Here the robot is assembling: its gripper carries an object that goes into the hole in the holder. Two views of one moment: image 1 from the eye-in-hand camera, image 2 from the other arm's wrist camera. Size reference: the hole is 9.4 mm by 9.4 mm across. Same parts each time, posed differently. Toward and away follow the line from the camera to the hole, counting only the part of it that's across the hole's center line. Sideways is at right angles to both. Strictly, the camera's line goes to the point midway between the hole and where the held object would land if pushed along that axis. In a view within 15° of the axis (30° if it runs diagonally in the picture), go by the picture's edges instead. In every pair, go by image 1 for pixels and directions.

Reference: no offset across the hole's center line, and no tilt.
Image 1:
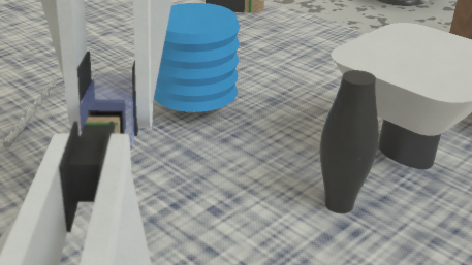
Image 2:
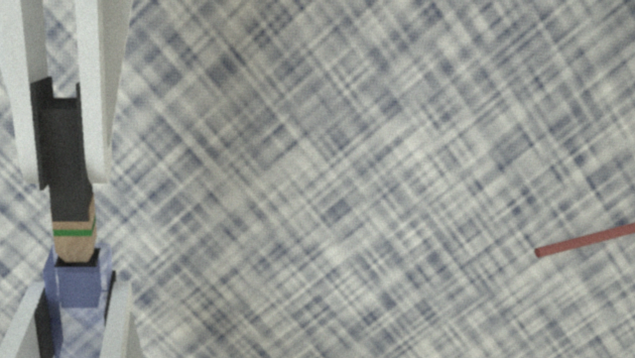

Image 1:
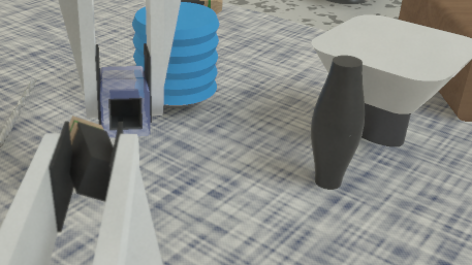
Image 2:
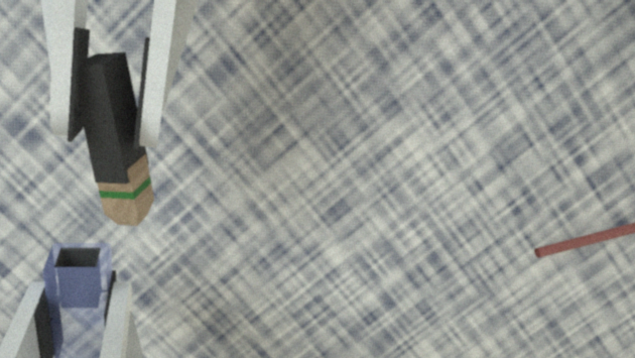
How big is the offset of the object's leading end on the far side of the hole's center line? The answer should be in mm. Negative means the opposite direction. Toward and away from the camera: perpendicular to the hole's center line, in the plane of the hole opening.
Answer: 1.9
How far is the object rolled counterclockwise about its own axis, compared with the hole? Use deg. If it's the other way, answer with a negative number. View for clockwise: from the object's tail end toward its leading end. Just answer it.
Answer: -24
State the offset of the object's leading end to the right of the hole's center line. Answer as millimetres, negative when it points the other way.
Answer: -13.9
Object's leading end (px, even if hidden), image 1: (80, 130)
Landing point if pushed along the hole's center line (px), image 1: (81, 120)

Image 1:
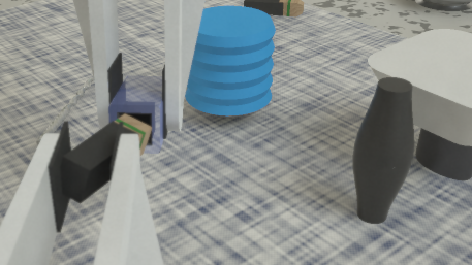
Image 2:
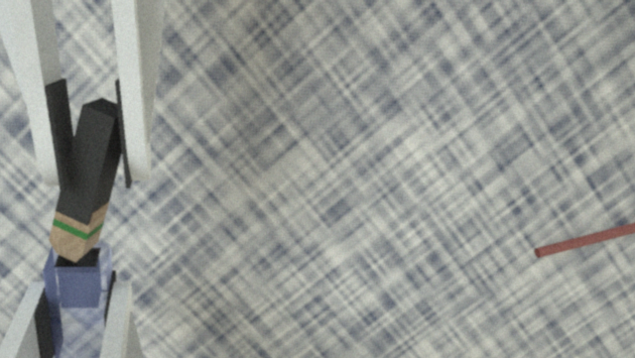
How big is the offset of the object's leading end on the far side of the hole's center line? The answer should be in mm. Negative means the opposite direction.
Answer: -0.9
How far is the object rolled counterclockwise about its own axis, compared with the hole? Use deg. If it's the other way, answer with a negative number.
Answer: -19
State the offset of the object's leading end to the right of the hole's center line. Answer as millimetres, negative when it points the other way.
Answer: 1.4
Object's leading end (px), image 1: (139, 129)
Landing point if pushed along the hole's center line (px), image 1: (140, 128)

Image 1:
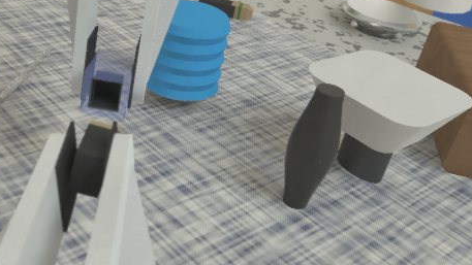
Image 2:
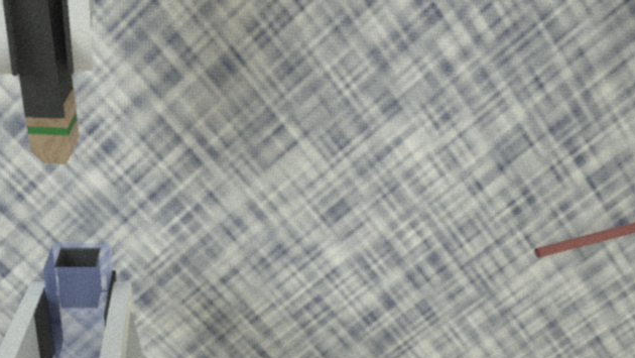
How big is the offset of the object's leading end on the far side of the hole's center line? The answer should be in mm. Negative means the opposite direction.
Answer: 3.3
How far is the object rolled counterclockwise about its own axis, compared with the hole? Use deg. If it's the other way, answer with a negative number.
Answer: -5
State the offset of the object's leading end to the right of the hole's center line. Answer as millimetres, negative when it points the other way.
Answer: 4.1
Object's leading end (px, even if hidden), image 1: (103, 134)
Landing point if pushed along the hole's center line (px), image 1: (113, 108)
